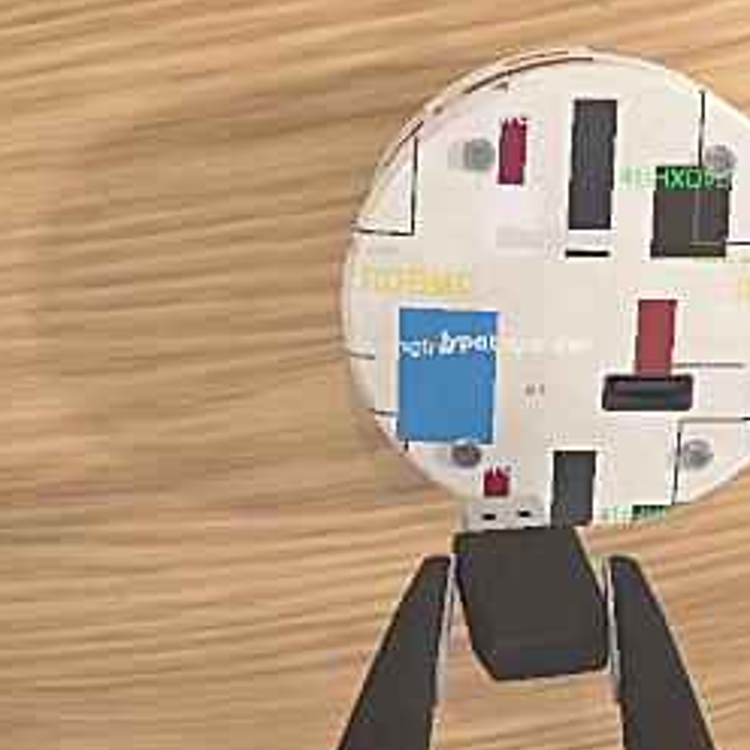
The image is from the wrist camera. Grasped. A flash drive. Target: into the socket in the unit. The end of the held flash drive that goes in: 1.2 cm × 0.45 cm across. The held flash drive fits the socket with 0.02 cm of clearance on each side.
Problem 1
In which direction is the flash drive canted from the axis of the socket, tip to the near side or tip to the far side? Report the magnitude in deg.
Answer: 6.9° to the near side
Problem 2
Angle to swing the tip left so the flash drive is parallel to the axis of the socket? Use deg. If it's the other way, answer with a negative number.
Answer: -6.7
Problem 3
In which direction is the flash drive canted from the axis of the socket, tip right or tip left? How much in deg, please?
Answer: 6.7° left
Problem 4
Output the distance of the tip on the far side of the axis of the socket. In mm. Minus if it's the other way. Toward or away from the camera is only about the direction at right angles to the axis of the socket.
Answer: 13.4
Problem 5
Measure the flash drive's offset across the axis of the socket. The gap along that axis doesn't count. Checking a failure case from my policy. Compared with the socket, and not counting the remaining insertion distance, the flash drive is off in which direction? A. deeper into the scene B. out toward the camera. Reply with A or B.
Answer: A
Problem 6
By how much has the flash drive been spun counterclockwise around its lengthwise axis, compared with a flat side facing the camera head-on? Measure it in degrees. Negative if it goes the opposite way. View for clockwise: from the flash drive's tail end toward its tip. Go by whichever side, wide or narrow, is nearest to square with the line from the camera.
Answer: -15.2
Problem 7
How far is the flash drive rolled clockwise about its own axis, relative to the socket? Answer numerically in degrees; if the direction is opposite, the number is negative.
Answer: -2.4
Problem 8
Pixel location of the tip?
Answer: (499, 508)
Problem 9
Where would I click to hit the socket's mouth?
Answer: (648, 392)
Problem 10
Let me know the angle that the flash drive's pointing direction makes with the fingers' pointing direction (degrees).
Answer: 11.5
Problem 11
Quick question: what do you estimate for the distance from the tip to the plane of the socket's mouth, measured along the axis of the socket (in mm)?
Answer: 2.3
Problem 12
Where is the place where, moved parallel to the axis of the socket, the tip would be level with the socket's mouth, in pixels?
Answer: (499, 501)
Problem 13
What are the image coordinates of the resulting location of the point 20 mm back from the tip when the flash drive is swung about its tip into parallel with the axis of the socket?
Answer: (504, 570)
